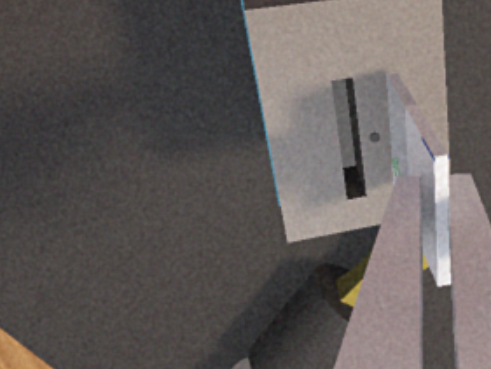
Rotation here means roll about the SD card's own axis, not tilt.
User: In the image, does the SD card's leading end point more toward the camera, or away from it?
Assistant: Away
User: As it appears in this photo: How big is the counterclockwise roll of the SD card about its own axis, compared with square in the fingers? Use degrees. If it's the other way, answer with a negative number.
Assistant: 0.2
